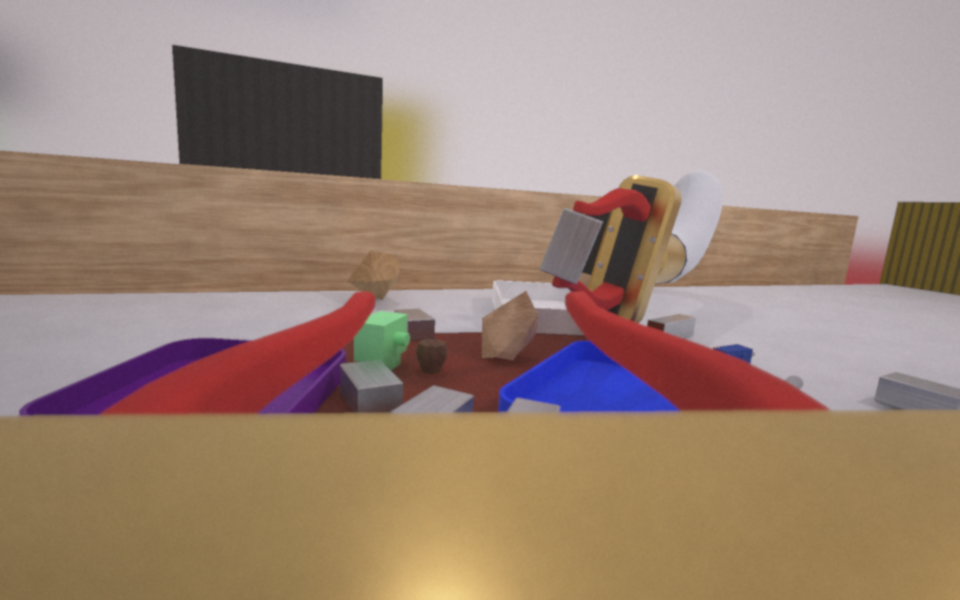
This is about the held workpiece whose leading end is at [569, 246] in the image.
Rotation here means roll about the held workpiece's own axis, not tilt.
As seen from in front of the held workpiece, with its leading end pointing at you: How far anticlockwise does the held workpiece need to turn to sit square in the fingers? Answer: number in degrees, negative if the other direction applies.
+6
